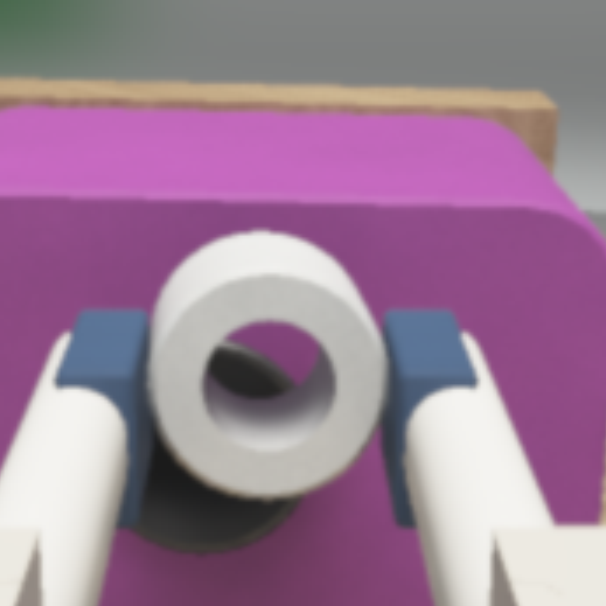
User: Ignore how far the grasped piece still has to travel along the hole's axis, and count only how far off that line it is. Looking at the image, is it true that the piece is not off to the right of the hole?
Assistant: No
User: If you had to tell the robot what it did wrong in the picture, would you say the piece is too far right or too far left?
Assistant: I'd say it's too far right.
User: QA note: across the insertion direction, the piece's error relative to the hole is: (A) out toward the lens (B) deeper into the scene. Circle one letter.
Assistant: A
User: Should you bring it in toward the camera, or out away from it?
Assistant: Out away from it
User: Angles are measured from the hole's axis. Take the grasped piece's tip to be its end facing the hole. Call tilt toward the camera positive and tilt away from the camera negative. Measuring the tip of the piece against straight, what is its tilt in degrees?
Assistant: -3.6°
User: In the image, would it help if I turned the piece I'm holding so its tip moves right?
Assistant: Yes
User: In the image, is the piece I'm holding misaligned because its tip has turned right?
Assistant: No
